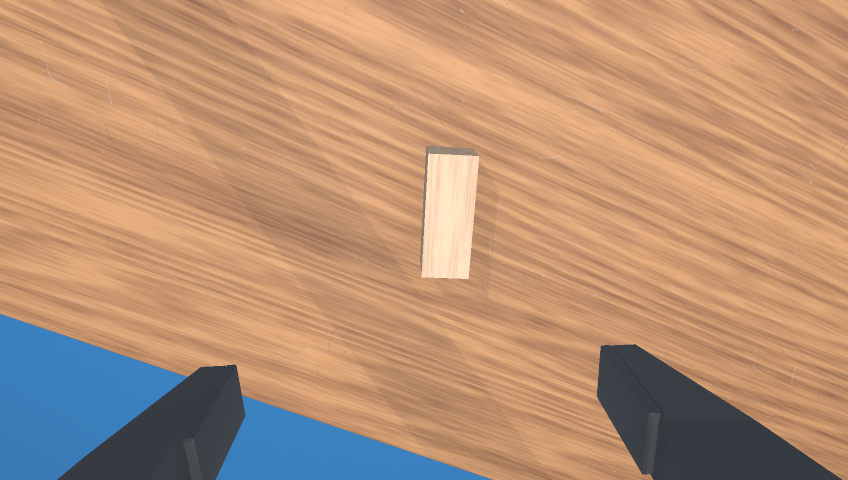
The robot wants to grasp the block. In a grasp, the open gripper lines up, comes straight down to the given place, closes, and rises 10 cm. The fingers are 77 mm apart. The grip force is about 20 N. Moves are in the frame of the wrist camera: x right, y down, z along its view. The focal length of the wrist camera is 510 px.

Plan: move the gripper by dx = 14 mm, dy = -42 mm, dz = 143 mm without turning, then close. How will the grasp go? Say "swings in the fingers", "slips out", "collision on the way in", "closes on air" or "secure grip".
secure grip

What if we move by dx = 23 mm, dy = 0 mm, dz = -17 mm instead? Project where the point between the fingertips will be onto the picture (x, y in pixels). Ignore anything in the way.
(547, 405)

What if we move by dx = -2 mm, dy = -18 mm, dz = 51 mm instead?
(416, 280)

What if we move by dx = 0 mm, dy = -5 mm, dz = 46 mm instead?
(421, 322)

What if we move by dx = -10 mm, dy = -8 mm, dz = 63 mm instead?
(392, 304)
